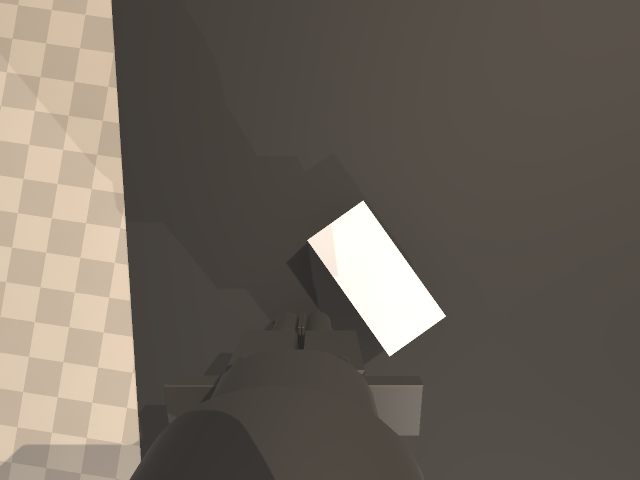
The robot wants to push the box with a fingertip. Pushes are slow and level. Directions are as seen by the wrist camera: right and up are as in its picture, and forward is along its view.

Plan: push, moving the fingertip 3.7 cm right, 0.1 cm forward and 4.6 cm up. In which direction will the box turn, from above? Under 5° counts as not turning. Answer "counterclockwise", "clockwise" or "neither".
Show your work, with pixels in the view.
The push goes from (303, 329) to (371, 244).
In the view, it goes mostly up.
The center of mass is at (372, 276).
The push's line passes left of the center of mass.
Pushing up, left of the center of mass, turns it clockwise.
Answer: clockwise
